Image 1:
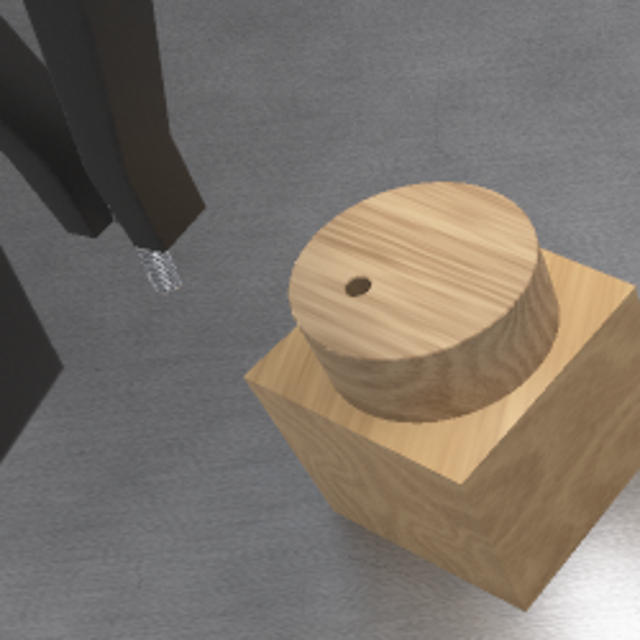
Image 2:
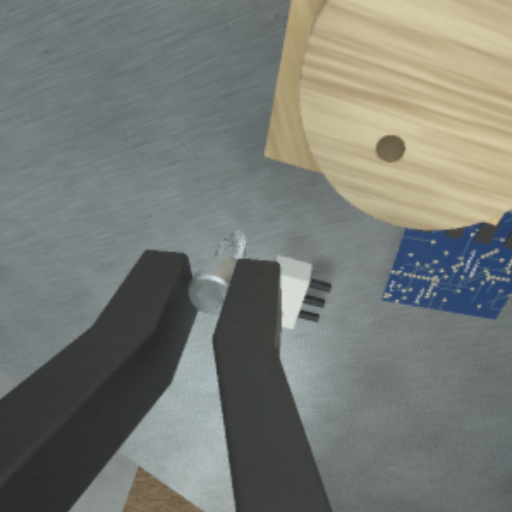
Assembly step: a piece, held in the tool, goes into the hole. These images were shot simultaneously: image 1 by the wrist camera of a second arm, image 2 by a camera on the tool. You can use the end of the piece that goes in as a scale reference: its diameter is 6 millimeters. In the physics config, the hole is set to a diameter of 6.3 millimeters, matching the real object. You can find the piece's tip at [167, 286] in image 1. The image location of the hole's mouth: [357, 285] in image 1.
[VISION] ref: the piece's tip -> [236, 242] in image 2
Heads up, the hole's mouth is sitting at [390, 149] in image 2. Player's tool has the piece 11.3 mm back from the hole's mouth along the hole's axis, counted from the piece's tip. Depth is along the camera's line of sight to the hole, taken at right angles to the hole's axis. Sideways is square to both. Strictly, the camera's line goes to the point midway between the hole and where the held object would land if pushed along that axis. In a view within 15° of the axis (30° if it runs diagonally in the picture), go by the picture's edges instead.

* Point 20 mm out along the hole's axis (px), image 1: [325, 223]
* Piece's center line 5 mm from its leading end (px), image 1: [159, 267]
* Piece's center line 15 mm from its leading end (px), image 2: [220, 275]
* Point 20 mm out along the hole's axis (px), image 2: [391, 202]
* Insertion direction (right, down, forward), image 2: [0.05, -0.75, 0.65]
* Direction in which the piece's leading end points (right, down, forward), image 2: [0.03, -0.62, 0.79]
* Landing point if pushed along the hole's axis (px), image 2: [245, 213]
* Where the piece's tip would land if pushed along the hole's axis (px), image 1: [191, 320]
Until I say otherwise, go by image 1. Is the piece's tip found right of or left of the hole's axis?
Left
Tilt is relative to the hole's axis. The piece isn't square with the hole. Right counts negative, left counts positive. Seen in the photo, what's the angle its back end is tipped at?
-9°
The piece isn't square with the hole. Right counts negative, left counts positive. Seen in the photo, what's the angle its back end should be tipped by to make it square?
9°
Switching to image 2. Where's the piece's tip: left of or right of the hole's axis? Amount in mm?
Left, 30 mm
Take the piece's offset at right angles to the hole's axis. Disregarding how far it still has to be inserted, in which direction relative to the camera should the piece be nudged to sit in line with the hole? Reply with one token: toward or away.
toward
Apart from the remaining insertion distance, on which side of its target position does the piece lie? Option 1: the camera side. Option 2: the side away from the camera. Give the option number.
2
